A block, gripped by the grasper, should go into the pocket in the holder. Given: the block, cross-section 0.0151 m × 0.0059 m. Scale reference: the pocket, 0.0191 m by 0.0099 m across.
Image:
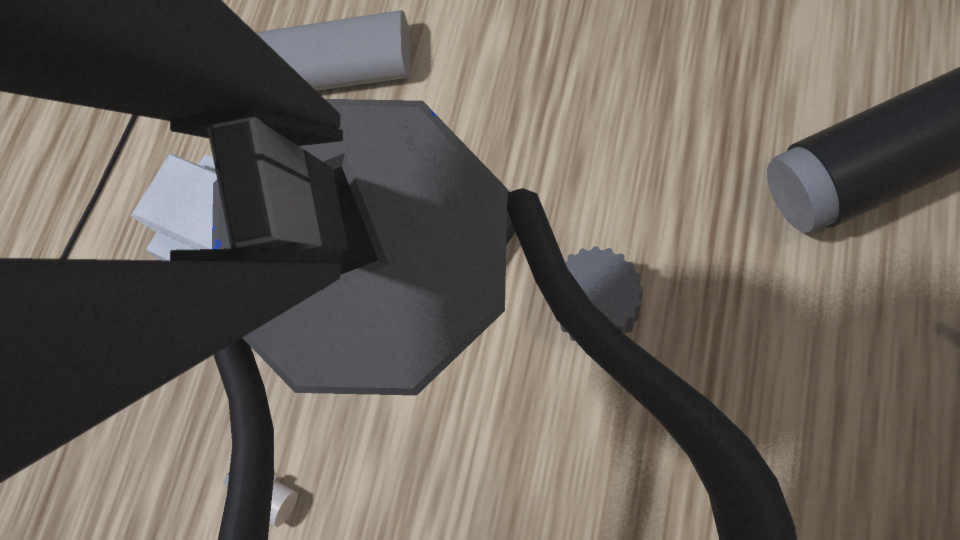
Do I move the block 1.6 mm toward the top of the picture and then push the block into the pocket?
Not yet. That move goes the wrong way. Twist the block 10 deg counterclockwise, as seen from its tail end. Move the block 1.6 mm toward the bottom of the picture. Then slide it straight in.

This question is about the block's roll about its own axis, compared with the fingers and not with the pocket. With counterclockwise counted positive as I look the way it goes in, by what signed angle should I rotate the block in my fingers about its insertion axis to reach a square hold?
-11°

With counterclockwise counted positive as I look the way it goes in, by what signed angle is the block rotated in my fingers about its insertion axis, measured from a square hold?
11°

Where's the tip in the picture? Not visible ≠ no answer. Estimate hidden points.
(325, 212)

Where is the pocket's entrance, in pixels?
(333, 222)

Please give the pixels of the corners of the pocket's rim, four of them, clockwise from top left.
(290, 184), (339, 164), (377, 260), (327, 279)

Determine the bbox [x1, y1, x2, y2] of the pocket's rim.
[290, 164, 377, 279]

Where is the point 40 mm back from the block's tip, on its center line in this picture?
(256, 187)

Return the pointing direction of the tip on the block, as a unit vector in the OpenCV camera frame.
[0.01, 0.00, 1.00]

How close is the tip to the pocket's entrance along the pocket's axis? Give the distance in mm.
Unclear when looking along the axis: probably 0 to 7 mm. A look from the side would help.

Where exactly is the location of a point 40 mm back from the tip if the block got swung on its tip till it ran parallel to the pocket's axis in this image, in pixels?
(256, 187)

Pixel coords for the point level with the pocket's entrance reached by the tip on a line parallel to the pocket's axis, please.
(329, 213)

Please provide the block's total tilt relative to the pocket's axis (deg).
0 deg
